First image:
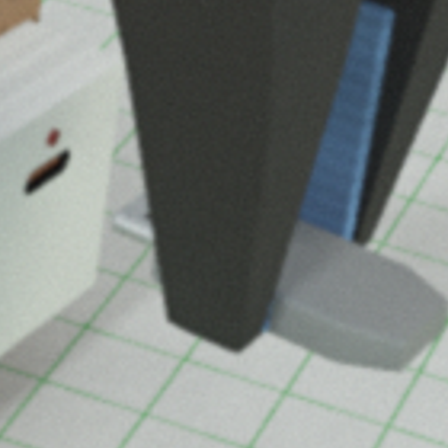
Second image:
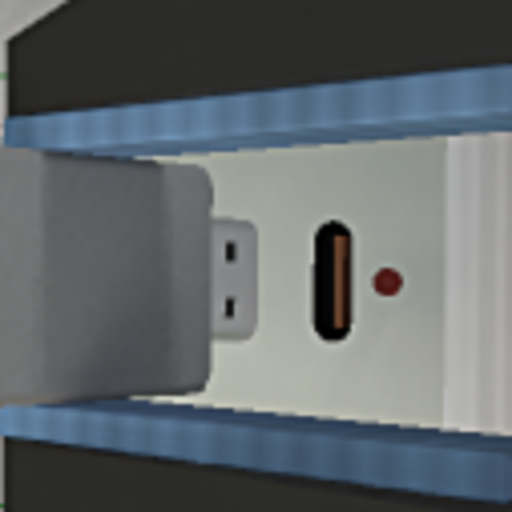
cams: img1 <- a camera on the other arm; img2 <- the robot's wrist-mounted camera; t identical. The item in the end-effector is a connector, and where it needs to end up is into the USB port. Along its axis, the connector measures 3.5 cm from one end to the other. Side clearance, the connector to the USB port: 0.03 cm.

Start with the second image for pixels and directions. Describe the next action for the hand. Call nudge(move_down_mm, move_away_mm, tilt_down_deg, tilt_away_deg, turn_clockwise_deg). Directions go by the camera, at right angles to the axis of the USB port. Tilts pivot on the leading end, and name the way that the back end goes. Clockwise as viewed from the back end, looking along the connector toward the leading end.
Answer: nudge(0.0, 0.0, 0, 0, 0)
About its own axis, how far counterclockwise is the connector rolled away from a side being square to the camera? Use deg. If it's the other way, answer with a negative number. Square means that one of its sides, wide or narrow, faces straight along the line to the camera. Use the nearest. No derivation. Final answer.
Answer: 0
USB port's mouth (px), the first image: x=47, y=172
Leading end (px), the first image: x=131, y=208
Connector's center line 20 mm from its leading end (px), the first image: x=293, y=279
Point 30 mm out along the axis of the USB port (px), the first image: x=288, y=276
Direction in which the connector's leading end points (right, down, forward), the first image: [-0.84, -0.36, 0.40]
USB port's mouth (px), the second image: x=332, y=281
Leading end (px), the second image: x=244, y=280
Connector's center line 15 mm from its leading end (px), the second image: x=97, y=278
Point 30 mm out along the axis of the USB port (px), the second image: x=49, y=278
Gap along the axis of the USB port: 11 mm
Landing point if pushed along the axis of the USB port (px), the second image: x=332, y=281
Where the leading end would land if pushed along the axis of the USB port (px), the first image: x=47, y=172
